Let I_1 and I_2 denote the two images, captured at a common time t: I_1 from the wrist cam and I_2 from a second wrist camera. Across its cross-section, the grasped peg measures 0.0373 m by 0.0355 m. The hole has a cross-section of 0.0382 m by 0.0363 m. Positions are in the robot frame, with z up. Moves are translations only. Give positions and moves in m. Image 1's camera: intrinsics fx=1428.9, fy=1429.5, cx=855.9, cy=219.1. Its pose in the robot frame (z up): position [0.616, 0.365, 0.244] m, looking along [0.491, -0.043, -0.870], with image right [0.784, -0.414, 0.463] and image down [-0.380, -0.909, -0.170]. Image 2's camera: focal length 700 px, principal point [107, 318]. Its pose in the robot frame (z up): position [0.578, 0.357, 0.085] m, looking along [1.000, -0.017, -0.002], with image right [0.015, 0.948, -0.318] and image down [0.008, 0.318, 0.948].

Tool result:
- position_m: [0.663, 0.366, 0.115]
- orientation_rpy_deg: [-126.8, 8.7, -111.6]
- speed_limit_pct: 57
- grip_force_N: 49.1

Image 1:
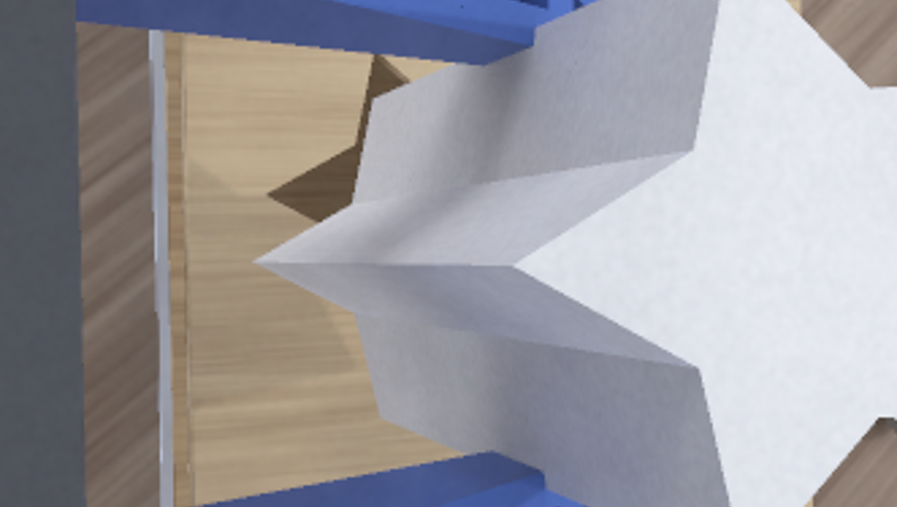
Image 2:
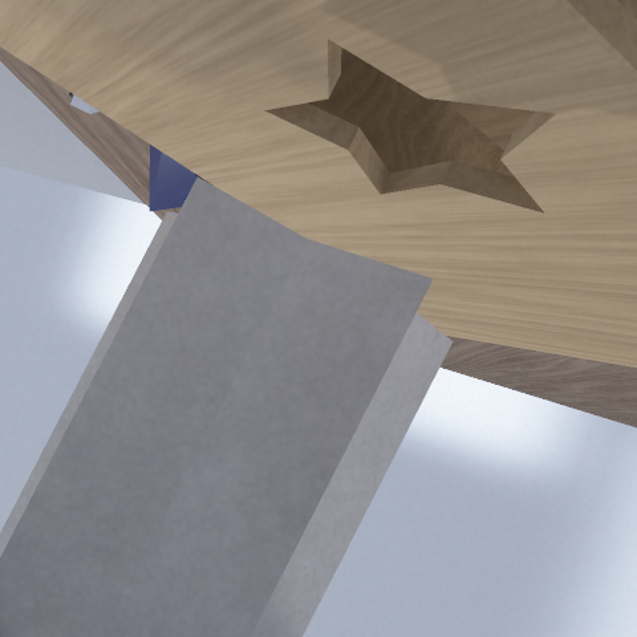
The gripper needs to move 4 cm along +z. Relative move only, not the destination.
[0.000, 0.000, 0.040]
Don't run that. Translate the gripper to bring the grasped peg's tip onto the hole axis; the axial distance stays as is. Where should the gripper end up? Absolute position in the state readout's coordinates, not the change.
[0.670, 0.372, 0.116]
